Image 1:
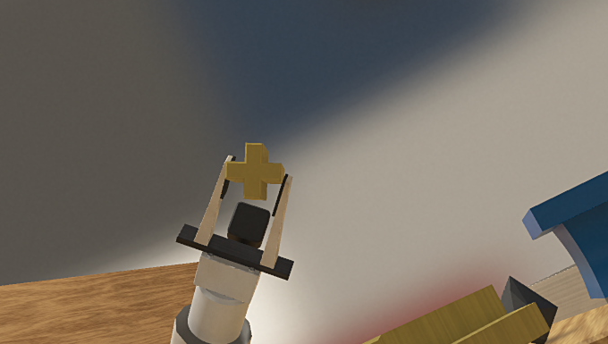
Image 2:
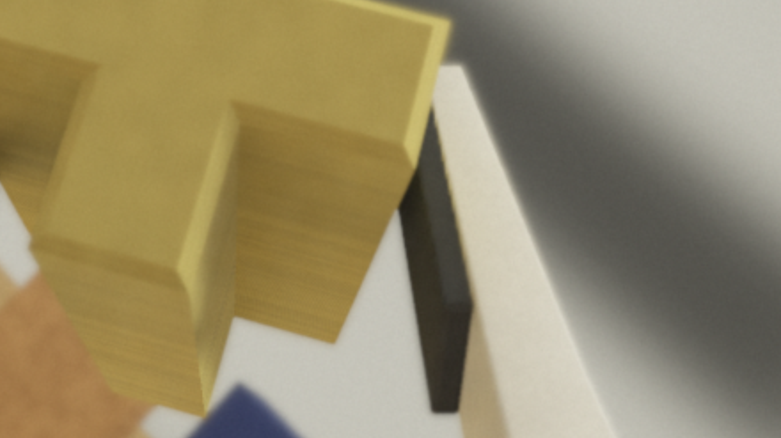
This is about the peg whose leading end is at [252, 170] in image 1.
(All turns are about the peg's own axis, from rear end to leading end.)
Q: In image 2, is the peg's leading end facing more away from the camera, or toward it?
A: Away
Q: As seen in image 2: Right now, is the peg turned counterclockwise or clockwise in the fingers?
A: Clockwise
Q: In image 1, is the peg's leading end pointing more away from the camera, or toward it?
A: Toward
